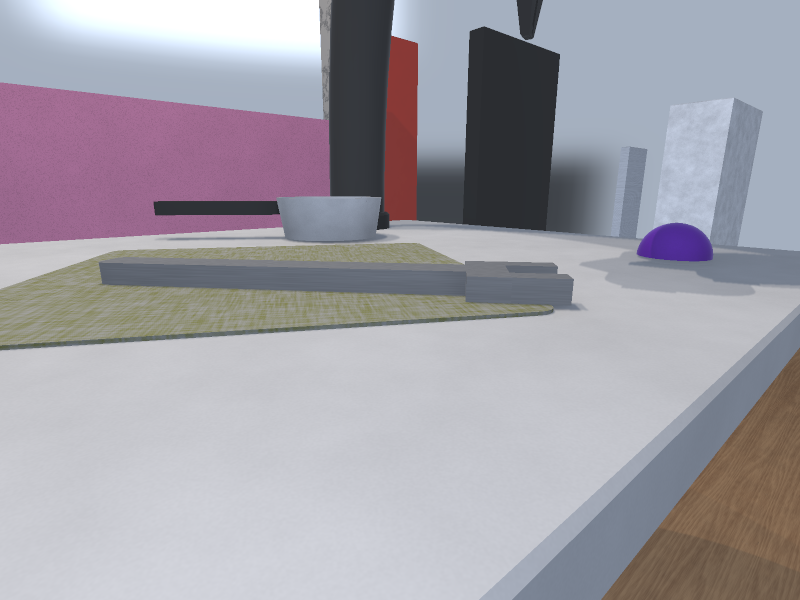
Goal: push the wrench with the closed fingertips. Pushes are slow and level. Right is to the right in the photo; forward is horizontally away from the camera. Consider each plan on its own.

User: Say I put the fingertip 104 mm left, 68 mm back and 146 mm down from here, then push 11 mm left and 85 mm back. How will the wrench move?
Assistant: It slides, and turns clockwise by about 25° (seen from above).

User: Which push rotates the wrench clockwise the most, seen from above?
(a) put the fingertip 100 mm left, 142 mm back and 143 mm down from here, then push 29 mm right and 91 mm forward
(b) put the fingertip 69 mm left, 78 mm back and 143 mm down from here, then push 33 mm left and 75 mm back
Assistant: (b)

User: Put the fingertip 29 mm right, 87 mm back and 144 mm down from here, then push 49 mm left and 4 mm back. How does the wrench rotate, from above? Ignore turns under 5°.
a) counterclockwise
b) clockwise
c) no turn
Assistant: c

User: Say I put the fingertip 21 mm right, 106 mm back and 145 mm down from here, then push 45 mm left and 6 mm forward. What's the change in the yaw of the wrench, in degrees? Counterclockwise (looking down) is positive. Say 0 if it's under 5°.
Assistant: 0

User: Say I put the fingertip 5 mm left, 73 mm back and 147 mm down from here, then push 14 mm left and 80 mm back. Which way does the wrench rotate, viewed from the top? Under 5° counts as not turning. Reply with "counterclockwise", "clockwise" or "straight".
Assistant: clockwise
